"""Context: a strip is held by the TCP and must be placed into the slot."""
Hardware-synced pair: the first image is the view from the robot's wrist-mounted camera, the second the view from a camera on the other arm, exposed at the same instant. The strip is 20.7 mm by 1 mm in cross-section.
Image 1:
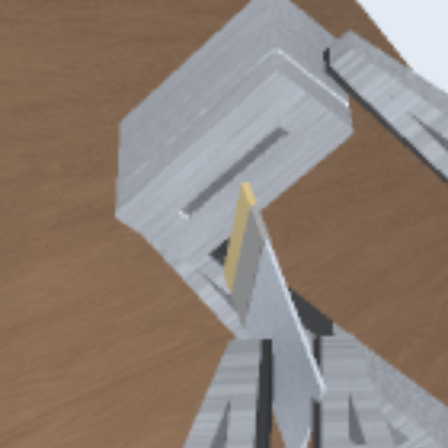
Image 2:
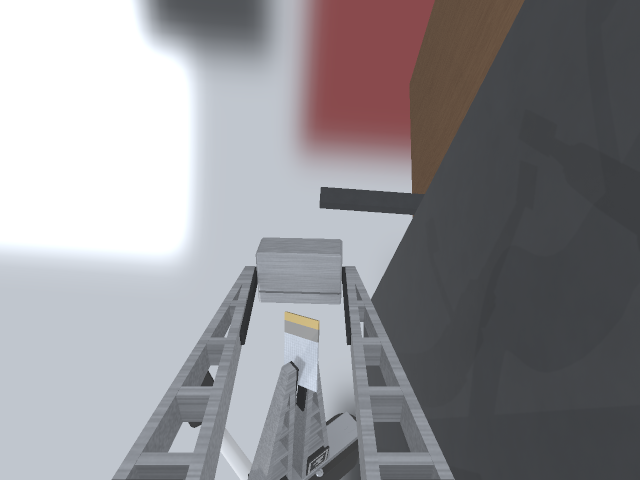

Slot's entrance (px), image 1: [232, 173]
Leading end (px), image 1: [235, 229]
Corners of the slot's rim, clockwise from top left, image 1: [180, 212], [278, 127], [286, 133], [188, 217]
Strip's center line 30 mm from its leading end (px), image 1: [301, 408]
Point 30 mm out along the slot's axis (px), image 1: [239, 315]
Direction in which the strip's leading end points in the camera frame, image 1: [-0.34, -0.77, 0.53]
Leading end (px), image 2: [301, 316]
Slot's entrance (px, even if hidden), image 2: [301, 293]
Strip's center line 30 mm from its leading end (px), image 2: [300, 378]
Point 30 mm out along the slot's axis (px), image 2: [302, 345]
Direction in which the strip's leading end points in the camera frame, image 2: [0.03, -0.99, -0.12]
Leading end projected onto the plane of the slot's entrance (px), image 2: [301, 293]
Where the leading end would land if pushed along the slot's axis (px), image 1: [232, 173]

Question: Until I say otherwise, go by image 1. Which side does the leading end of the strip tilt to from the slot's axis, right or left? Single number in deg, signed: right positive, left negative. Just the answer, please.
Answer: -14

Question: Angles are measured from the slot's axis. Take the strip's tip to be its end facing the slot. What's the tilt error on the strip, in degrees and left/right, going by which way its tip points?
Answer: 14° left

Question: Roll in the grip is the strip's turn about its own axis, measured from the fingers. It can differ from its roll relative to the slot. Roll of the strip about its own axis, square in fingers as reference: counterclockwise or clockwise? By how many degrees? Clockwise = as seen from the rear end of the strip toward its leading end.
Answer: Clockwise, 13°

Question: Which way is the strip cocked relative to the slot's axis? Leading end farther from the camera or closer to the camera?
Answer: Closer

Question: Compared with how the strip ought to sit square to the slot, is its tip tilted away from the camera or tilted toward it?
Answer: Toward it

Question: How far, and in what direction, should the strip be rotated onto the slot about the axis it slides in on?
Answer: 37 degrees clockwise

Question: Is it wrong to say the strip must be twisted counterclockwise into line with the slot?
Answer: Yes

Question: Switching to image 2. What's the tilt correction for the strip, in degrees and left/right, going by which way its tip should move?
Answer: 3° left

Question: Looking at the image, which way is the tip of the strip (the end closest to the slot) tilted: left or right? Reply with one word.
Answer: right
